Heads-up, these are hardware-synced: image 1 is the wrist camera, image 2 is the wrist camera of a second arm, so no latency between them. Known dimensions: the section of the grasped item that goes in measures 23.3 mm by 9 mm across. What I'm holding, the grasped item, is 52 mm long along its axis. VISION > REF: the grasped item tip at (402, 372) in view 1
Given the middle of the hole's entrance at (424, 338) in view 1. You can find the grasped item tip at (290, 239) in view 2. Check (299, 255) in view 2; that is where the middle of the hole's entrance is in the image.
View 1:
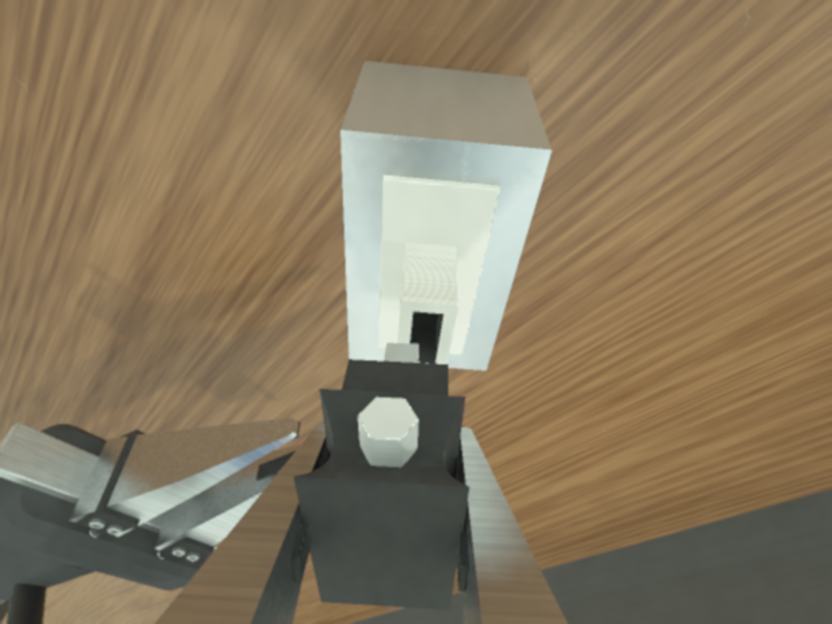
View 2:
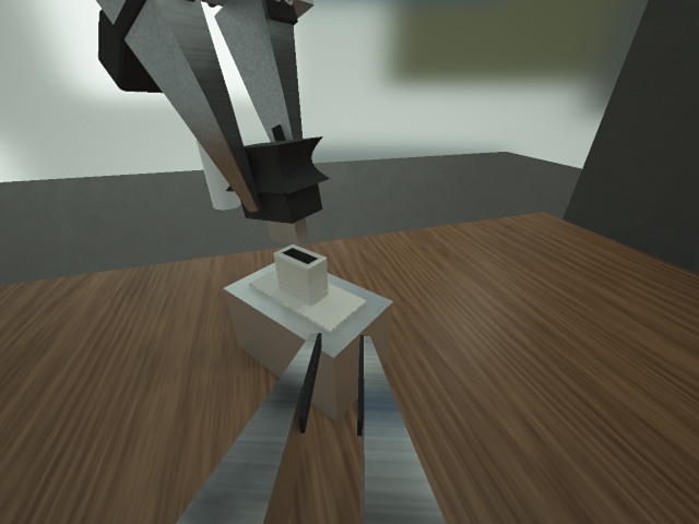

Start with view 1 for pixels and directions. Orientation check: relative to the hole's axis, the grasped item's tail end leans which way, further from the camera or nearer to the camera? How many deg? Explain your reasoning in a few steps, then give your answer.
Leading end at (402, 372)
50 mm back along its center line: (384, 541)
If it were straight, that would be at (388, 556)
The difference has a component of 11.7 px nearer to the camera
At about 1.62 px/mm, that's 11.7 / 1.62 = 7.2 mm
Its tail end leans asin(7.2 / 50) = 8° that way, so its leading end points further from the camera
Final answer: 8° nearer

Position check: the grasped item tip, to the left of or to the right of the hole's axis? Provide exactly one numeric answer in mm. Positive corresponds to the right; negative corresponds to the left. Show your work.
Leading end at (402, 372), hole at (424, 338)
Gap along the axis ≈ 13.5 mm
Pushed straight in, it lands at (405, 337)
Its miss has a component of 19.8 px to the left
Scale that way ≈ 3.2 px/mm
Offset = 19.8 / 3.2 = 6.2 mm
Final answer: -6.2

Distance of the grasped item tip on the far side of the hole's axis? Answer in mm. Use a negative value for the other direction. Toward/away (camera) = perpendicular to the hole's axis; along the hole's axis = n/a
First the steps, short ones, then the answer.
View 1: leading end at (402, 372), hole at (424, 338)
View 2: leading end at (290, 239), hole at (299, 255)
Let g be the gap along the axis, d the offset away from view 1's camera, and s the offset to the right in view 1
s ≈ -6.2 mm
In view 1 it looks 9.9 mm out along the axis: 0.75 g + 0.66 d + 0.02 s = 9.9
In view 2 it looks 9.9 mm out along the axis: 0.88 g - 0.35 d + 0.32 s = 9.9
Solving: g = 13.5 mm, d = -0.1 mm
Final answer: -0.1

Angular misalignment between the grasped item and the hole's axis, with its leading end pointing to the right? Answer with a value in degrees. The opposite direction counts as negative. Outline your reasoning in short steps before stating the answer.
Leading end at (402, 372)
50 mm back along its center line: (384, 541)
If it were straight, that would be at (388, 556)
The difference has a component of 3.7 px to the left
At about 4.71 px/mm, that's 3.7 / 4.71 = 0.8 mm
Its tail end leans asin(0.8 / 50) = 1° that way, so its leading end points to the right
Final answer: 1

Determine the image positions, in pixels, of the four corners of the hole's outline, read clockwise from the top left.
(412, 311), (444, 313), (435, 363), (407, 361)

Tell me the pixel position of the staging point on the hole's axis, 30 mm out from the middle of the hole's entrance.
(421, 423)

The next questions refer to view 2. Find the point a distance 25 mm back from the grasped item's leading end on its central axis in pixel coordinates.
(279, 197)

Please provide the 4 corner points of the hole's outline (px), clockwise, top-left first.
(281, 252), (292, 247), (318, 258), (307, 264)

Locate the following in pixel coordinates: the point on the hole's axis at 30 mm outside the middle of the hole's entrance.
(294, 209)

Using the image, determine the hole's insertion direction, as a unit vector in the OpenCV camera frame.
[0.00, 0.86, 0.51]

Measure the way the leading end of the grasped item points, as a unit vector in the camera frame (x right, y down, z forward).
[0.12, 0.89, 0.44]

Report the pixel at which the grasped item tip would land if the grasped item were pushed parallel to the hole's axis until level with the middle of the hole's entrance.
(292, 259)

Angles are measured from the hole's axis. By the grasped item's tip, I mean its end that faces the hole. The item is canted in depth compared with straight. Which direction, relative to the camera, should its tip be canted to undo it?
Away from the camera
